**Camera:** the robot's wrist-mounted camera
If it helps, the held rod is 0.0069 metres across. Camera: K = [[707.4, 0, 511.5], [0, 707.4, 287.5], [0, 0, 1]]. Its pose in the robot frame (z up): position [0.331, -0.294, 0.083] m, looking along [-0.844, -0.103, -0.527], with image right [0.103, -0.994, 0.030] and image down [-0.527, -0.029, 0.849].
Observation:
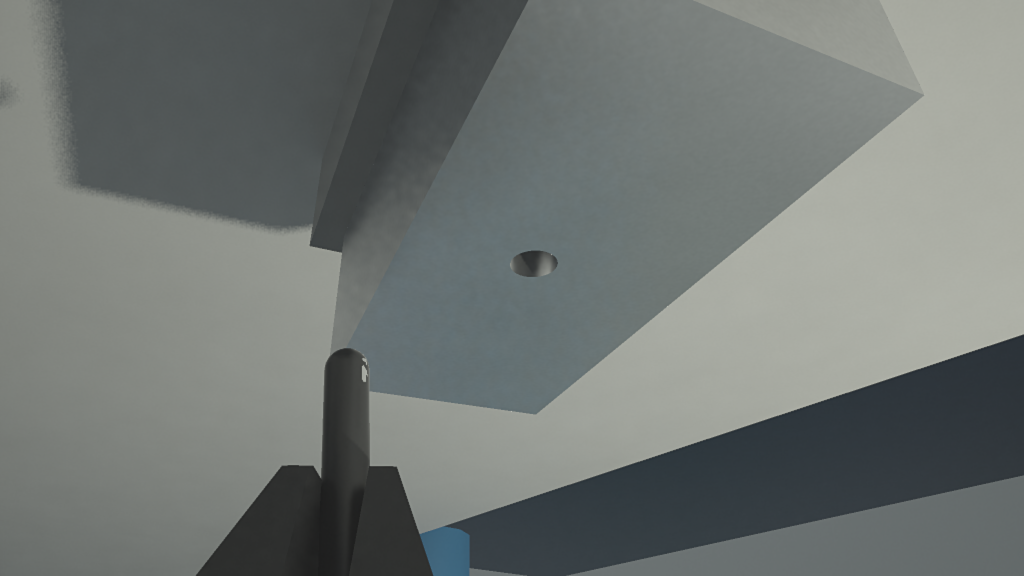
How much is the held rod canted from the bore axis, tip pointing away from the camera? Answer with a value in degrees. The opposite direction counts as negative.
1
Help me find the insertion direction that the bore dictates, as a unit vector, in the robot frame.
[0.00, 0.00, -1.00]
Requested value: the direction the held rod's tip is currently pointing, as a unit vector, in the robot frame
[-0.01, 0.08, -1.00]
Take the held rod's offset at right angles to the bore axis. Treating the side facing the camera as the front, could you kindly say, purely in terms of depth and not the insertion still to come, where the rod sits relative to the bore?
Behind it
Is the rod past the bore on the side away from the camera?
Yes
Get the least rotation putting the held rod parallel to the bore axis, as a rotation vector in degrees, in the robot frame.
[-5, -1, 0]
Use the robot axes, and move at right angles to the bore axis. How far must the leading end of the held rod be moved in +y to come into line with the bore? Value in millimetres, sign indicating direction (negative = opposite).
-28.4
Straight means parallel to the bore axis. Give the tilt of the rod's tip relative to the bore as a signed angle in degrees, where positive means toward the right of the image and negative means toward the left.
-5°
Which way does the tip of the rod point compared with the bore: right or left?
Left
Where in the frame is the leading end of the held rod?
(347, 350)
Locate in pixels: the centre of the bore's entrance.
(533, 264)
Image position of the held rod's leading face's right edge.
(357, 350)
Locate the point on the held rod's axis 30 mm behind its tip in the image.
(344, 545)
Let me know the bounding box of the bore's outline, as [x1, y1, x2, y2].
[509, 250, 557, 277]
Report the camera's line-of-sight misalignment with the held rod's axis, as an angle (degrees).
62°
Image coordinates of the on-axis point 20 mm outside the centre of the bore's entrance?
(540, 386)
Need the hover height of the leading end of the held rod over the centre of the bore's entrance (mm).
7.6 mm
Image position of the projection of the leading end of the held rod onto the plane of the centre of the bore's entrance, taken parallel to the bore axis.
(351, 309)
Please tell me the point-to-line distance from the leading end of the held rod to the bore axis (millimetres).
32.3 mm
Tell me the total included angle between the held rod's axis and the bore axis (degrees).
5°
